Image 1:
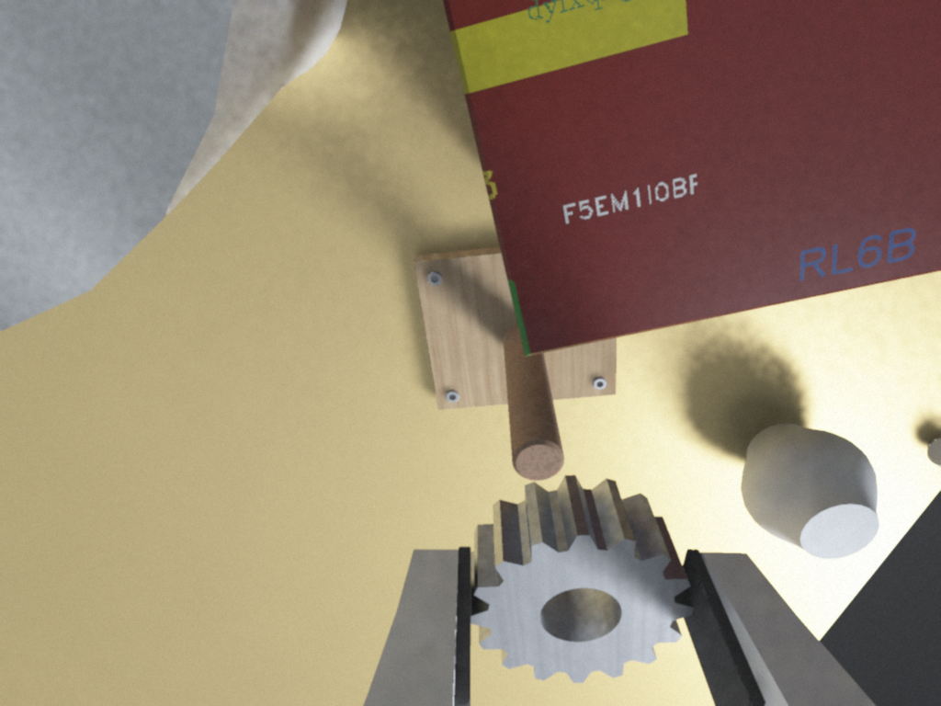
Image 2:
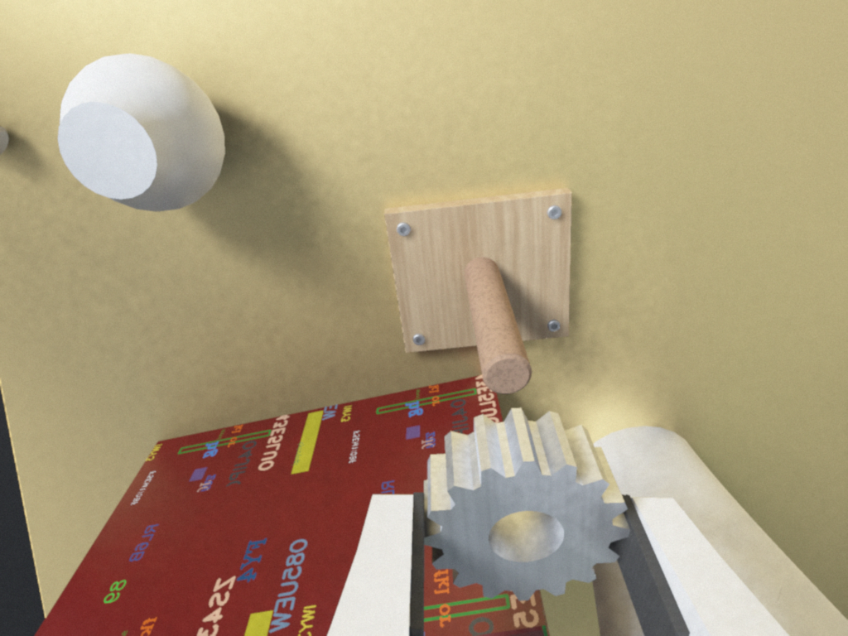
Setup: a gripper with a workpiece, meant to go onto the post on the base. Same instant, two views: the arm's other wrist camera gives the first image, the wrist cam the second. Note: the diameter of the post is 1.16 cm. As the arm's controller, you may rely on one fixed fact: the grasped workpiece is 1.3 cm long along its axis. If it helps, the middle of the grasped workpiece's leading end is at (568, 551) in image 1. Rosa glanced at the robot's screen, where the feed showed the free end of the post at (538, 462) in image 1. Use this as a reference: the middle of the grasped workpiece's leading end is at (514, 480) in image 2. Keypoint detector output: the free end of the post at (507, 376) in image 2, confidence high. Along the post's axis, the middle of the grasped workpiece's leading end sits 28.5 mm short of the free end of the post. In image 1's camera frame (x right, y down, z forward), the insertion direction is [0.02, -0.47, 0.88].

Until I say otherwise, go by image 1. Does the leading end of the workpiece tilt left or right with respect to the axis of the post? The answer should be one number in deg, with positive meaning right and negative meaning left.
-1
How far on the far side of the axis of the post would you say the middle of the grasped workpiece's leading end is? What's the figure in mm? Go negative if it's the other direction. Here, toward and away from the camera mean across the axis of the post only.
-3.2
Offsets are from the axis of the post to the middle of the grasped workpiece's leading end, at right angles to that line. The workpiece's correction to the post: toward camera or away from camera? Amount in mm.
Away from camera, 3.2 mm.
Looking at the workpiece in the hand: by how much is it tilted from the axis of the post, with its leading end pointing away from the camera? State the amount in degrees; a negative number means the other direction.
0
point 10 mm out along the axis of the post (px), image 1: (542, 494)
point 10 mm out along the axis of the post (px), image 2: (514, 403)
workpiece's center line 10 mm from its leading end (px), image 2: (523, 523)
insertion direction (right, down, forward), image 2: [-0.01, -0.48, 0.88]
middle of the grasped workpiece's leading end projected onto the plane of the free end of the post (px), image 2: (495, 389)
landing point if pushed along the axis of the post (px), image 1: (551, 449)
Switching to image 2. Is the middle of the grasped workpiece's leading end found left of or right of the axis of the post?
left
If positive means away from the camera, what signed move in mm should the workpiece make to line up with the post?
-2.9 mm
